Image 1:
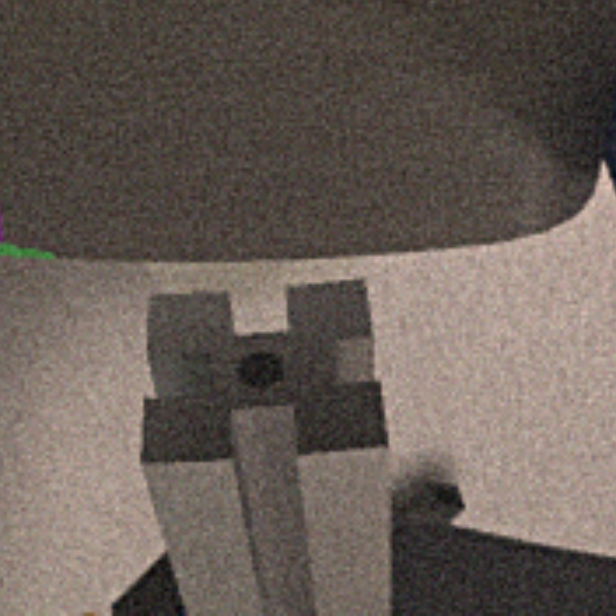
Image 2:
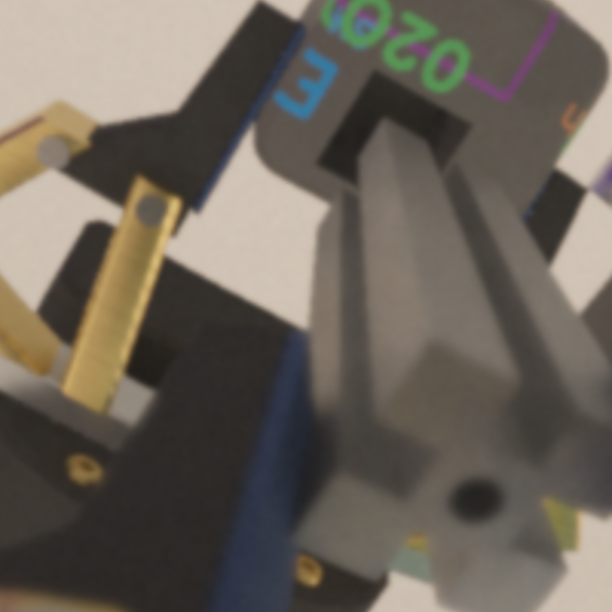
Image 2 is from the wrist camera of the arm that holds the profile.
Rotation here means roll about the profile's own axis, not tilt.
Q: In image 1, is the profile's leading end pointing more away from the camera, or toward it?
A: Toward
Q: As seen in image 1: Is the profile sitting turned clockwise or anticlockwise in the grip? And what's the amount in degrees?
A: Anticlockwise, 30.9°
